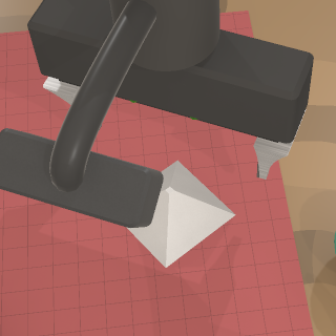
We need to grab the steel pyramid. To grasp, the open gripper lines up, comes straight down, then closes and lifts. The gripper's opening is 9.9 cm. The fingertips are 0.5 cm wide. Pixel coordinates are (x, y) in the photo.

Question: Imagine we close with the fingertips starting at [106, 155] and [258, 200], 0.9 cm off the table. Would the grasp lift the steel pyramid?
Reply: No.
